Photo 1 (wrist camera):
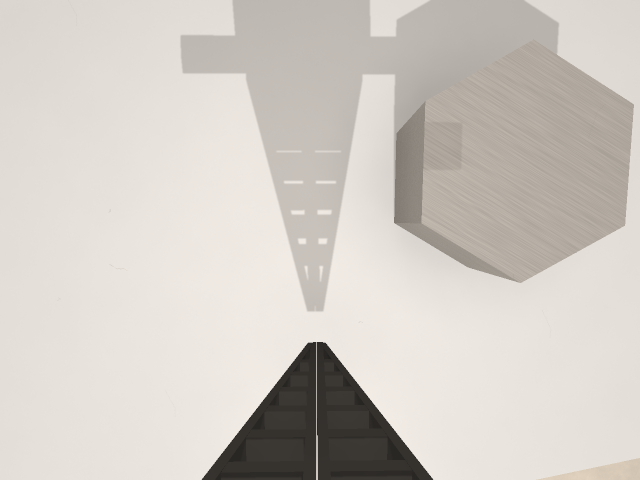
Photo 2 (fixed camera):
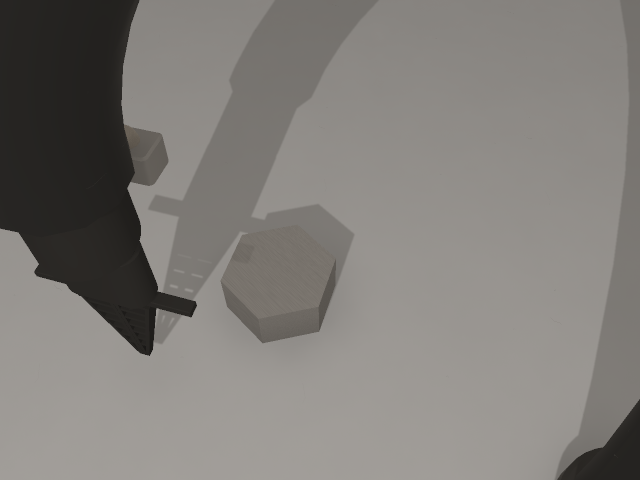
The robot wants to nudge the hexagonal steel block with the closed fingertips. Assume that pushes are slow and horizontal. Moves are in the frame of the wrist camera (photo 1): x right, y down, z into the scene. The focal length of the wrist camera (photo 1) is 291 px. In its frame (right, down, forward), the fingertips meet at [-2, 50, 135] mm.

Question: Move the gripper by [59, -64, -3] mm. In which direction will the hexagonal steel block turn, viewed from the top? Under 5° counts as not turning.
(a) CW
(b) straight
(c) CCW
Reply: b

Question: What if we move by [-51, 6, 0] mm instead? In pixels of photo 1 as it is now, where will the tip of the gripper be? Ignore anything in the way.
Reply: [207, 361]
